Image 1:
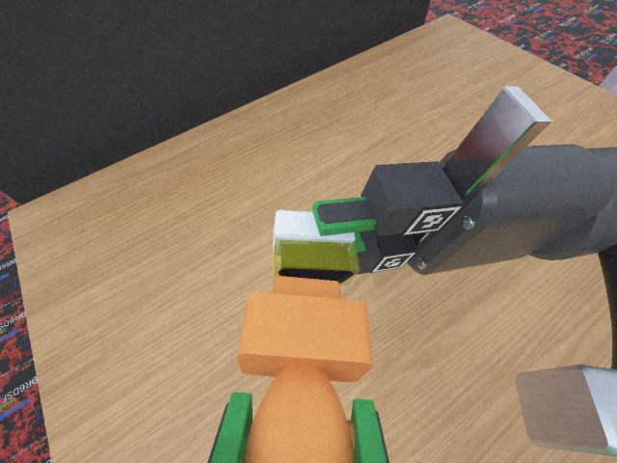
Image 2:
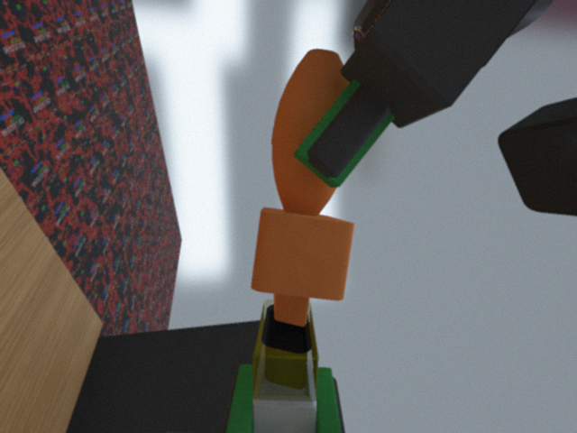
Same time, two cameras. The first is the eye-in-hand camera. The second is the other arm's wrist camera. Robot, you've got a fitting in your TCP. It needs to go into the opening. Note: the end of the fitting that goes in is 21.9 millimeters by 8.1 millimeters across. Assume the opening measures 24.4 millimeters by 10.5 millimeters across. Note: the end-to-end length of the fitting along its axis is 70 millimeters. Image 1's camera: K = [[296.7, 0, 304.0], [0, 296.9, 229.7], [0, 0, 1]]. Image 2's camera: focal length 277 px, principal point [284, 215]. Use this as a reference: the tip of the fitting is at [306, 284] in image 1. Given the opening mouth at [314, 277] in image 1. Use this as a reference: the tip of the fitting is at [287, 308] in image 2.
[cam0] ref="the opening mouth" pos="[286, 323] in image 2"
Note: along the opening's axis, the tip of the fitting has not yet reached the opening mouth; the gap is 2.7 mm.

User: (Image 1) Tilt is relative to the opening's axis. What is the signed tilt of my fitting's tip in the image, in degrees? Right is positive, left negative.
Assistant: 4°

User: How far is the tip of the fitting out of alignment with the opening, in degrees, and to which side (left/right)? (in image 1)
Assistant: 4 degrees, right

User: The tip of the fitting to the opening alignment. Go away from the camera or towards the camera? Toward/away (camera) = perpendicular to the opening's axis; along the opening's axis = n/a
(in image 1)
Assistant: away

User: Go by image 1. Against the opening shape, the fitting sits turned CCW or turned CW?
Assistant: CCW

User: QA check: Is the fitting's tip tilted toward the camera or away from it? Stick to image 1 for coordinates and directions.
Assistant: The tip is tilted 7° away from the camera.

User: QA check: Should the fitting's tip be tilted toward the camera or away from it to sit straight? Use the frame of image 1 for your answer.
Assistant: The tip should be tilted 7° toward the camera.
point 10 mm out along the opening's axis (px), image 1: [316, 305]
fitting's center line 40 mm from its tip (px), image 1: [300, 420]
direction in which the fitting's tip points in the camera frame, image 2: [-0.13, 0.99, 0.05]
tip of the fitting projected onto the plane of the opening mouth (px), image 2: [287, 317]
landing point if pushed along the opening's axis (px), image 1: [306, 276]

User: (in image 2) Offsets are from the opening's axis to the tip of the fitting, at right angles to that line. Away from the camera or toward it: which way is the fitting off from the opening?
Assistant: away
